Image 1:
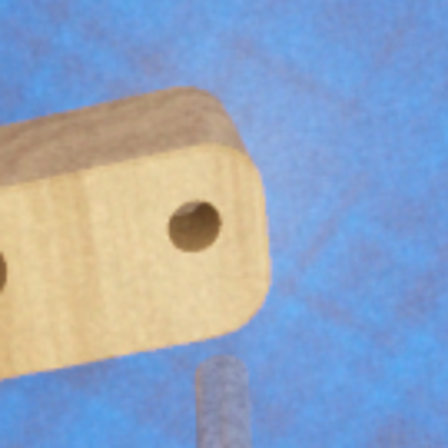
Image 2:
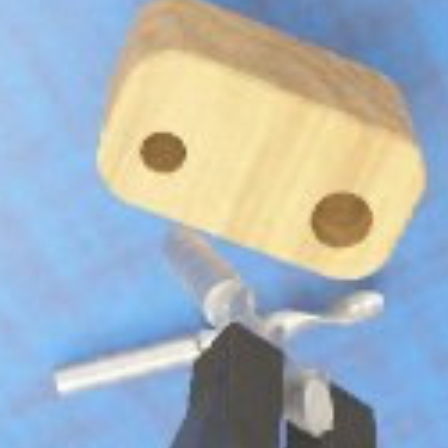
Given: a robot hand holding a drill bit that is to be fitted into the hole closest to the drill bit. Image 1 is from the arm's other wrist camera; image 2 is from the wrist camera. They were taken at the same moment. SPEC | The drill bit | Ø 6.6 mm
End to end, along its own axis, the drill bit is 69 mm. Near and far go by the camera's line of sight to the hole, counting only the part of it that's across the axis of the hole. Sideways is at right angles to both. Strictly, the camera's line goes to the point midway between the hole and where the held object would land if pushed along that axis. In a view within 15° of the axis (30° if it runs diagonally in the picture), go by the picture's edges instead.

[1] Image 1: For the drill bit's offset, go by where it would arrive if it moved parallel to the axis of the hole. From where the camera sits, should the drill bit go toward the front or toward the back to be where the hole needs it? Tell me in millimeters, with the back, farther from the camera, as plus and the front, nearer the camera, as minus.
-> -3 mm

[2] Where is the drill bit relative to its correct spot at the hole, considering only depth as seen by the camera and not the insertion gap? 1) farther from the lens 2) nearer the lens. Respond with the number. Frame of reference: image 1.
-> 1

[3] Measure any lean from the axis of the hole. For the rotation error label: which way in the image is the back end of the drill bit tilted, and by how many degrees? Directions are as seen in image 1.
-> Left, 10°

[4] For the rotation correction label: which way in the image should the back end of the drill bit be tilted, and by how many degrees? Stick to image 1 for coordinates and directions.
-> Right, 10°

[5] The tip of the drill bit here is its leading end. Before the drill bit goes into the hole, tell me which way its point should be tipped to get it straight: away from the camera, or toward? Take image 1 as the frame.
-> Away

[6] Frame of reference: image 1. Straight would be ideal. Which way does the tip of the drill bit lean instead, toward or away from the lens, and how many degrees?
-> Toward the lens, 14°

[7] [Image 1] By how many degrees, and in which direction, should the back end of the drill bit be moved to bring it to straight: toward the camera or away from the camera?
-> 14°, toward the camera

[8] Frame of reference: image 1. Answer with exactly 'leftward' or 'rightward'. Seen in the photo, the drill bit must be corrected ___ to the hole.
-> rightward

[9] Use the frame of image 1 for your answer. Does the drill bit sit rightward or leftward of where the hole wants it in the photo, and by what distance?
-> Leftward, 3 mm
